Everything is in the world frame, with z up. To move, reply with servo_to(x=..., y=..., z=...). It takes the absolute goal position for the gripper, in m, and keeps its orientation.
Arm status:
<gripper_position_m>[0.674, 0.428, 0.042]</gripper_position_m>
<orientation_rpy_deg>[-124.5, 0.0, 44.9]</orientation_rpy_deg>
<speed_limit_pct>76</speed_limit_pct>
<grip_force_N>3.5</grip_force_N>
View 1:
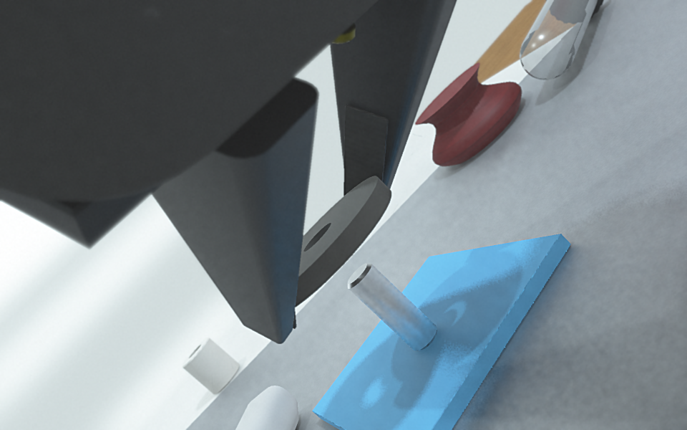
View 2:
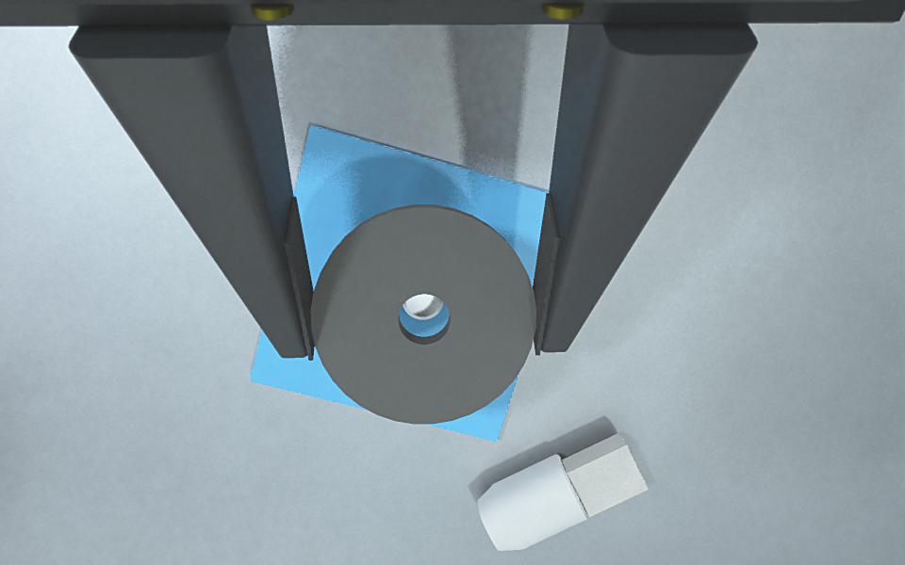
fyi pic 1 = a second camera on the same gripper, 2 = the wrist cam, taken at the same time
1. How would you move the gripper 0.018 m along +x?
servo_to(x=0.692, y=0.428, z=0.042)
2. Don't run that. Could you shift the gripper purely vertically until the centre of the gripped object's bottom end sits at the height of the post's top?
servo_to(x=0.674, y=0.428, z=0.033)
